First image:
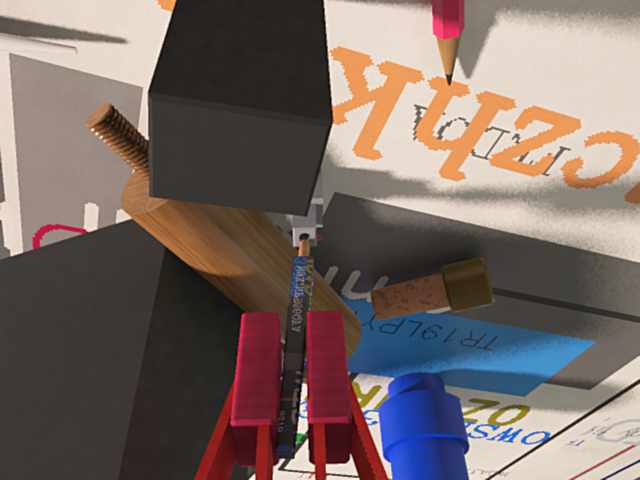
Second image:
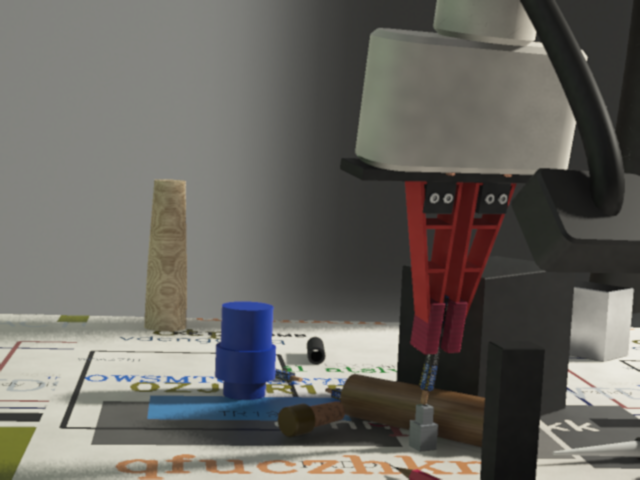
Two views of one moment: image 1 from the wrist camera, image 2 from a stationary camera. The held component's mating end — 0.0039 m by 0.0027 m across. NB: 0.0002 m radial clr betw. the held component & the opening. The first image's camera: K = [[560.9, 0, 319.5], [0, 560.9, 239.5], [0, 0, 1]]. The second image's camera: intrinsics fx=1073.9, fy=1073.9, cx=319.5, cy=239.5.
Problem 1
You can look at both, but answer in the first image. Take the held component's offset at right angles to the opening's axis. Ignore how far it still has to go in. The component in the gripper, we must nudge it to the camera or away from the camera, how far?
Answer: To the camera, 2 mm.
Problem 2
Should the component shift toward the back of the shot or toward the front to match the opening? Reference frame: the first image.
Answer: Toward the front
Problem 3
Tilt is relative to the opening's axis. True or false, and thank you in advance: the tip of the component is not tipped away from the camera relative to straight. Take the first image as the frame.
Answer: False
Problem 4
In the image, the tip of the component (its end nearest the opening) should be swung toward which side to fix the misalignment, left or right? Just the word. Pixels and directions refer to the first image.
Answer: left
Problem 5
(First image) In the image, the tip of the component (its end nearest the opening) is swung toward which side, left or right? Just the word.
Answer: right
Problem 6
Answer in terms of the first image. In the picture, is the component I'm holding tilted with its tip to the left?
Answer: No
